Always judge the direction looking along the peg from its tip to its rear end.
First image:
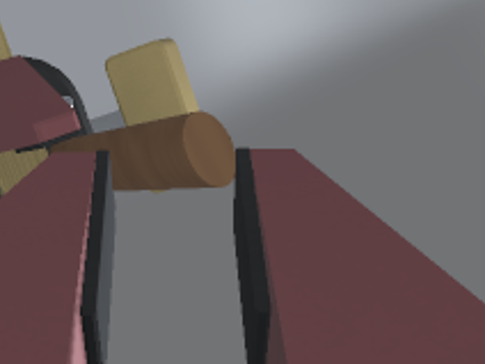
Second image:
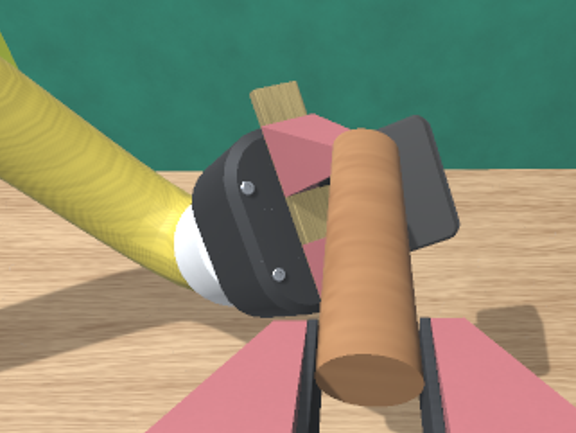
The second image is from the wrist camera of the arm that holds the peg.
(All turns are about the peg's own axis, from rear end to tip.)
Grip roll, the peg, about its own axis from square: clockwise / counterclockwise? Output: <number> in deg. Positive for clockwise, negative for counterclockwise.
-10
